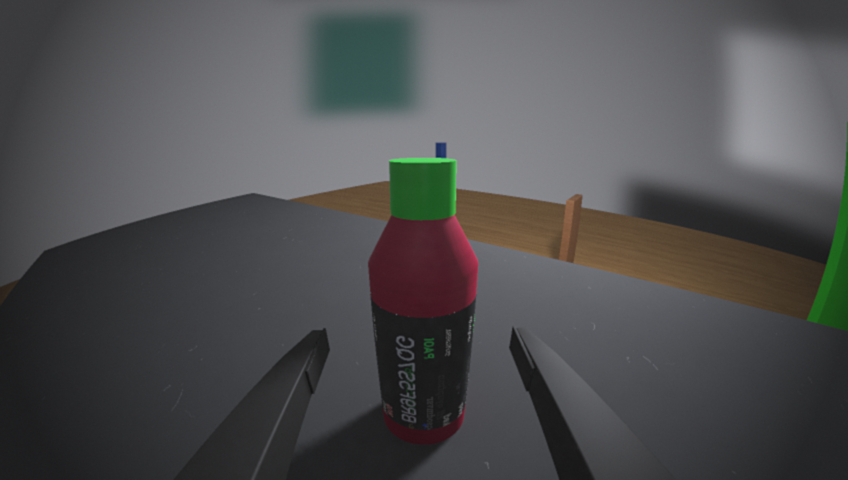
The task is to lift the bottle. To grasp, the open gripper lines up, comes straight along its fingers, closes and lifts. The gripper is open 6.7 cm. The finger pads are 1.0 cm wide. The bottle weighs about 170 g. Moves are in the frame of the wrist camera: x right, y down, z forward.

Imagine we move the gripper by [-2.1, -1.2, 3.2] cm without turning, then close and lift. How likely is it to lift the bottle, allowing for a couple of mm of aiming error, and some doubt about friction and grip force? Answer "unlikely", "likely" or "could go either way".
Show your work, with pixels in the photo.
Open fingertips: [304, 292] and [447, 292]
Their height above the table: 9.0 cm
Way in: a finger hits the bottle at [452, 300].
Answer: unlikely

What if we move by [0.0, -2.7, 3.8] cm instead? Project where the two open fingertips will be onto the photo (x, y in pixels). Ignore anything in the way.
[349, 259] and [491, 257]

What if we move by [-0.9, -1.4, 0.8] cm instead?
[311, 298] and [483, 297]

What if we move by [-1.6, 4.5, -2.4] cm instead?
[281, 466] and [471, 476]

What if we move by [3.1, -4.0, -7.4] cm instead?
[384, 206] and [759, 217]
